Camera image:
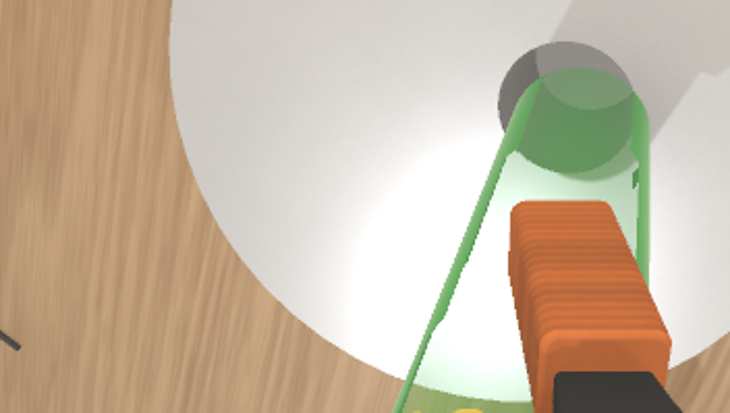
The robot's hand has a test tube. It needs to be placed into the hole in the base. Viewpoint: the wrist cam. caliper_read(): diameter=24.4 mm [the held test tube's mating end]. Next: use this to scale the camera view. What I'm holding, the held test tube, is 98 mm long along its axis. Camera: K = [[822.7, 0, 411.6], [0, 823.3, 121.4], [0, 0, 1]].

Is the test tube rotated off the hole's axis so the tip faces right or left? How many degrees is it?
4 degrees left

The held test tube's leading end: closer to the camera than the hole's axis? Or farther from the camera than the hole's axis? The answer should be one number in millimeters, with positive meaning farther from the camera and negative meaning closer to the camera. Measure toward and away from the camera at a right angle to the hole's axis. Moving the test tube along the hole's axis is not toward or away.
1.7

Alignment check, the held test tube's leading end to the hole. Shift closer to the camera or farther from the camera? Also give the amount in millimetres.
1.7 mm closer

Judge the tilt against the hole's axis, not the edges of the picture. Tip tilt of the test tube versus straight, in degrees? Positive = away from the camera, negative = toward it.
-5°

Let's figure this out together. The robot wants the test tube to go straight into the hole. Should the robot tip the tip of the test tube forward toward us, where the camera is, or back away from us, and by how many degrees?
Back away from us, 5 degrees.

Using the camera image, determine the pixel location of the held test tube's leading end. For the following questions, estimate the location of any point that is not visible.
x=579, y=129

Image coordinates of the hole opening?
x=565, y=108

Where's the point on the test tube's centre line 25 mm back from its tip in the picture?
x=566, y=193

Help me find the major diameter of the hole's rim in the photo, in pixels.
139

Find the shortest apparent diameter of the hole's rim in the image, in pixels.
130

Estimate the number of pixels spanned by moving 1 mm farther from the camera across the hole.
5.2

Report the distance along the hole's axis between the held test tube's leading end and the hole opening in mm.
2.7 mm

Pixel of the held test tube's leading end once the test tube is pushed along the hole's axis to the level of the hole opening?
x=581, y=125
